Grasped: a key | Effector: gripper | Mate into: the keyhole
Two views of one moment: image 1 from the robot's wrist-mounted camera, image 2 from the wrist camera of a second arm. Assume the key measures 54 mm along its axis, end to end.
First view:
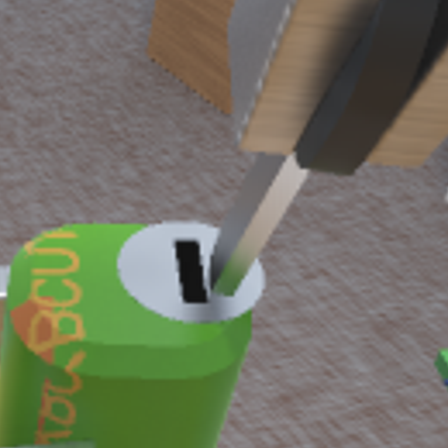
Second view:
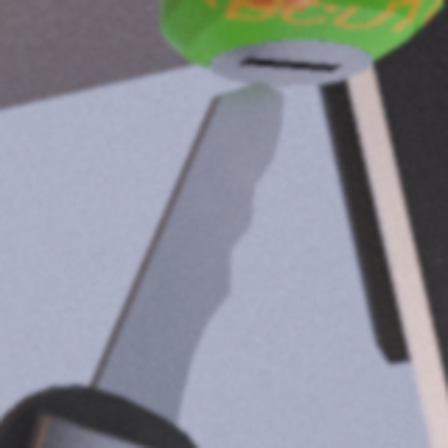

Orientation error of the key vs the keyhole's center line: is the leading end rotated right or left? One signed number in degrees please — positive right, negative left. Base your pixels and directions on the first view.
-6
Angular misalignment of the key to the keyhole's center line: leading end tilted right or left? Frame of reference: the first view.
Left
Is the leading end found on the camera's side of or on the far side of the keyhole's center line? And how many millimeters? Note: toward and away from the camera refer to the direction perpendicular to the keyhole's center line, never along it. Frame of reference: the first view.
0.5 mm to the camera's side
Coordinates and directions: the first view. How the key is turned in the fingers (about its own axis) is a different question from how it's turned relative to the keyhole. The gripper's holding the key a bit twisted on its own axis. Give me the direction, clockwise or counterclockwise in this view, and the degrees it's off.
Clockwise, 8°
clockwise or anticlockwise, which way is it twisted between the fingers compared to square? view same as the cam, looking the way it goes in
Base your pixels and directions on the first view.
clockwise
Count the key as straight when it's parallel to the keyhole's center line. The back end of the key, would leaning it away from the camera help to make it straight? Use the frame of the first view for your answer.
Yes
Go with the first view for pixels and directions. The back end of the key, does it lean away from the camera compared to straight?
No
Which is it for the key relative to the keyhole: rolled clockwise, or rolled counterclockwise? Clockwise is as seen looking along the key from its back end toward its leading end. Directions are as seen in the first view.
Clockwise
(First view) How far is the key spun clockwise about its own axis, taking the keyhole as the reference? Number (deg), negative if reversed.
9
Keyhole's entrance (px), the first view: [190, 270]
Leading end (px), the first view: [220, 266]
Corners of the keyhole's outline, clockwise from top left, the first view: [173, 239], [198, 240], [208, 303], [182, 302]
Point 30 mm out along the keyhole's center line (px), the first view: [257, 9]
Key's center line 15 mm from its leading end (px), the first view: [259, 196]
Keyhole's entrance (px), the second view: [289, 64]
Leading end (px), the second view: [267, 89]
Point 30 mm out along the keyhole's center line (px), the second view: [291, 389]
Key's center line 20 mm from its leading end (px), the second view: [188, 277]
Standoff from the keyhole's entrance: 1.9 mm
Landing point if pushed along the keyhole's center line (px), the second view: [267, 70]
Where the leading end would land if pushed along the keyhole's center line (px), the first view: [216, 280]
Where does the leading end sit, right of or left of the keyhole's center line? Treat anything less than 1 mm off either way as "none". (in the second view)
Left
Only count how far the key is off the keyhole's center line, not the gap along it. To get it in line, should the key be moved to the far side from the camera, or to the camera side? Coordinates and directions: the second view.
To the camera side, 1.9 mm.
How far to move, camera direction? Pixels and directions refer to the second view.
1.9 mm toward the camera.
